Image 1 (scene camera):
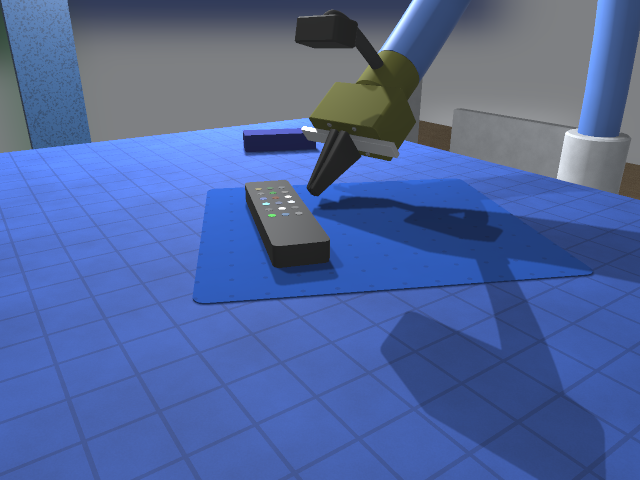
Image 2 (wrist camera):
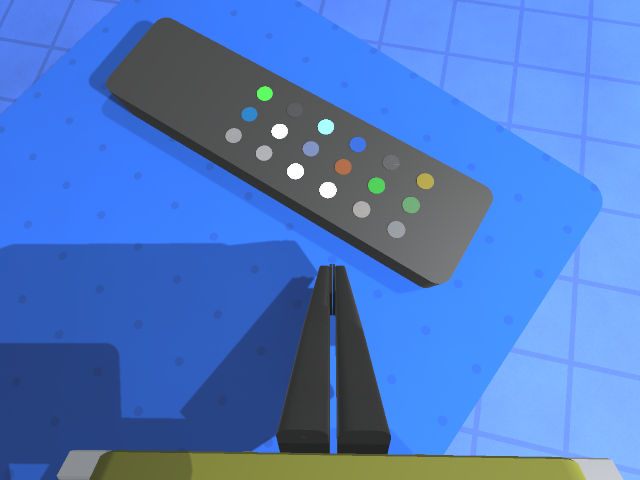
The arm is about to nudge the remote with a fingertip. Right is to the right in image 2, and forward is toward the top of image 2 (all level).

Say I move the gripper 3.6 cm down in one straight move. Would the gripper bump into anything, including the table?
Yes.
